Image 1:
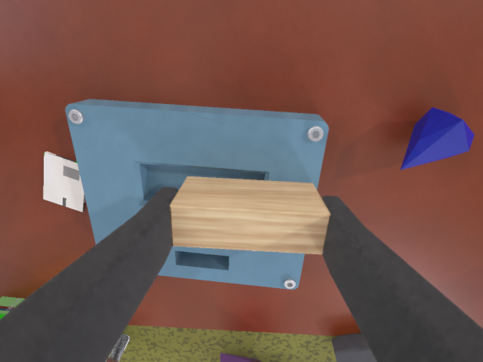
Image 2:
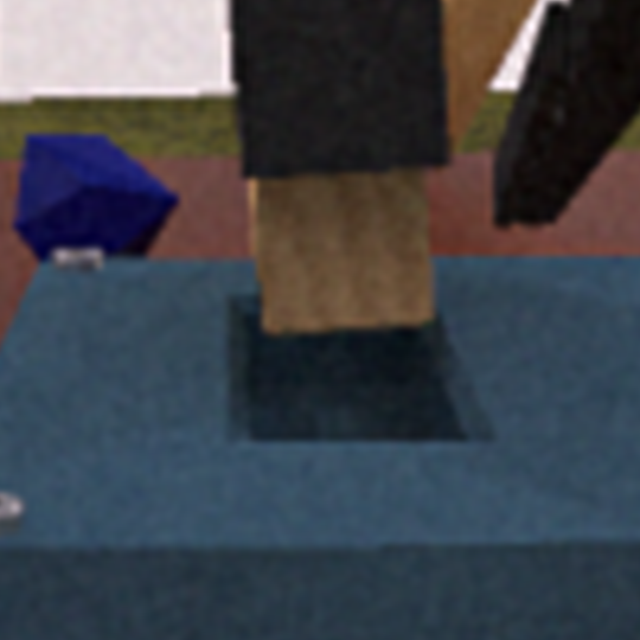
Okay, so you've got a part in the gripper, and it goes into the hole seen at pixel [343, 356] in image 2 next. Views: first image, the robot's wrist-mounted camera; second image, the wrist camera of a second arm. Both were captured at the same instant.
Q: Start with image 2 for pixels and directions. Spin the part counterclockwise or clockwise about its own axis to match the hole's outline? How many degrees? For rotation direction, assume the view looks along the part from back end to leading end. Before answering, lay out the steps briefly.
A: Across its leading end, its midline runs from (263,294) to (403,285)
Matched to the hole, that would run from (263,294) to (403,285)
So it's rolled about 0°
Answer: 0°
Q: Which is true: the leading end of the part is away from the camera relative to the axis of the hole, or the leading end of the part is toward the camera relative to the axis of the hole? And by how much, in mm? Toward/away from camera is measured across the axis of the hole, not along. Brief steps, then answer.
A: Image 2: leading end at (333,289), hole at (343,356)
Image 1: leading end at (248,196), hole at (200,189)
Let g be the gap along the axis, d the offset away from image 2's camera, and s the offset to the right in image 2
s ≈ -1.2 mm
In image 2 it looks 8.1 mm out along the axis: 0.97 g + 0.24 d = 8.1
In image 1 it looks 22.3 mm across the axis (right is positive): 0.93 d + 0.36 s = 22.3
Solving: g = 2.3 mm, d = 24.4 mm
Answer: away, 24.4 mm
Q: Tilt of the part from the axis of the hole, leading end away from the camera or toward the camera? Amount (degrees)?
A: toward, 3°
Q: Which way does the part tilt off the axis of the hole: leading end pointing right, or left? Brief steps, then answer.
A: Leading end at (333,289)
10 mm back along its center line: (328,207)
If it were straight, that would be at (333,208)
The difference has a component of 5.2 px left
At about 8.35 px/mm, that's 5.2 / 8.35 = 0.6 mm
Its back end leans asin(0.6 / 10) = 3° that way, so its leading end points right
Answer: right
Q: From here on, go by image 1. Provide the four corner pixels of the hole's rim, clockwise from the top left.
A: (137,165), (264,175), (261,213), (142,202)
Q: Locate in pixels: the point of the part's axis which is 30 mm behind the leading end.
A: (248,229)
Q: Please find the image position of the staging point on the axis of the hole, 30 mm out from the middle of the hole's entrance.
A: (183,223)
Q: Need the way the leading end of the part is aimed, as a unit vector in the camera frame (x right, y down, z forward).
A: [0.03, -0.37, 0.93]
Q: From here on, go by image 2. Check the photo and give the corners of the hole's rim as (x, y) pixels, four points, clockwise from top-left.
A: (244,297), (413,295), (473,434), (249,437)
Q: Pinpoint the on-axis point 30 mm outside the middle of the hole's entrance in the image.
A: (344,82)
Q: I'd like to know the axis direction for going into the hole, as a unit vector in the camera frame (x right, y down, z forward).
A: [0.00, 0.98, 0.18]
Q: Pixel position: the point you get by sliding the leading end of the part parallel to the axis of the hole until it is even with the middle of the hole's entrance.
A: (333,308)
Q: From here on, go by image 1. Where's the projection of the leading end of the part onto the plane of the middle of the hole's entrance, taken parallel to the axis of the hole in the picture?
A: (249,194)
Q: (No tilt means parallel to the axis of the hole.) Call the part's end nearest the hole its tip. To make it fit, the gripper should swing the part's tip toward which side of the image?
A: Right
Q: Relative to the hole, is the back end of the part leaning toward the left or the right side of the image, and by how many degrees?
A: Toward the right side, 2 degrees
